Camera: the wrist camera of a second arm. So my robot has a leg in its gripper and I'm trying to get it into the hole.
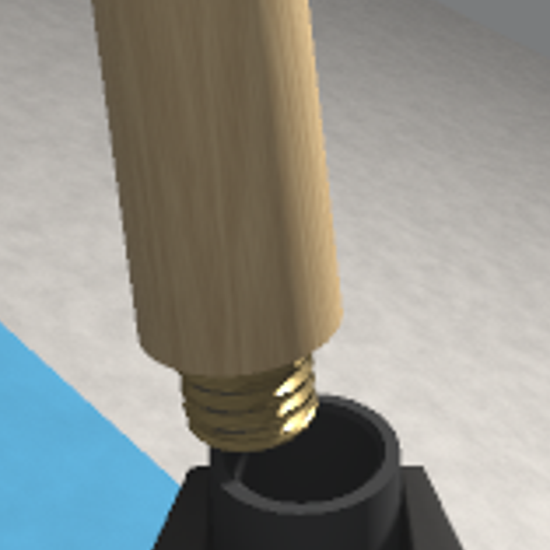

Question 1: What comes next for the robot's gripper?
Swing the leg's back end 3° right, pivoting on its leading end. Move the leg 5.8 mm right and 5.7 mm toward the camera. Then push it straight in.
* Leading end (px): (252, 413)
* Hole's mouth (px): (303, 448)
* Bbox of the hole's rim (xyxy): [229, 404, 378, 498]
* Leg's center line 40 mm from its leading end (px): (212, 95)
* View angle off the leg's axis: 55°
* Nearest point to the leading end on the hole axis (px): (303, 441)
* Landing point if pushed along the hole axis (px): (252, 421)
